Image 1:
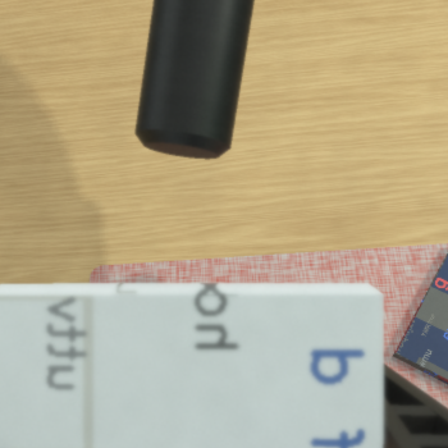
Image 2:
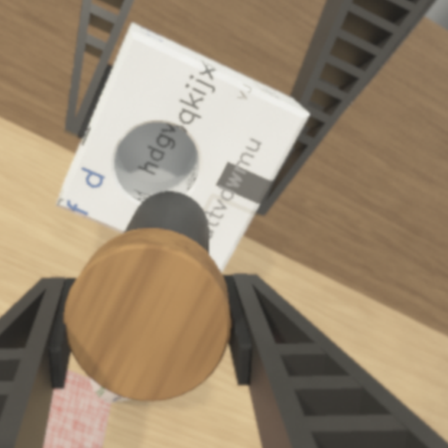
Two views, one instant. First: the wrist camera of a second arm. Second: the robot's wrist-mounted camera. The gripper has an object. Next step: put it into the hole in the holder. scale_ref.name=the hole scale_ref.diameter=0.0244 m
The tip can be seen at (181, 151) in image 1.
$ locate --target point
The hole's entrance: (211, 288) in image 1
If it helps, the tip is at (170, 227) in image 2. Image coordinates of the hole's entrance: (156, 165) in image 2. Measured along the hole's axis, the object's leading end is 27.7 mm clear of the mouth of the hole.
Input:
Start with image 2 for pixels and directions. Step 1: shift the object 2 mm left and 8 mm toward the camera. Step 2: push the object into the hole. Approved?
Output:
Not yet. Tilt the object's back end 4.5° right and 9.8° away from the camera, pivoting on its tip. Then make that move, and guide it straight in.
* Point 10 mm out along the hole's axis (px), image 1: (211, 236)
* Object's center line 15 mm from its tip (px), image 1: (192, 74)
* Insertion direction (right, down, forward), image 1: [0.00, 1.00, 0.01]
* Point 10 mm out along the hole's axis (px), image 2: (157, 175)
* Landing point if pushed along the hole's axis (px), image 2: (166, 191)
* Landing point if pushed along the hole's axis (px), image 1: (181, 289)
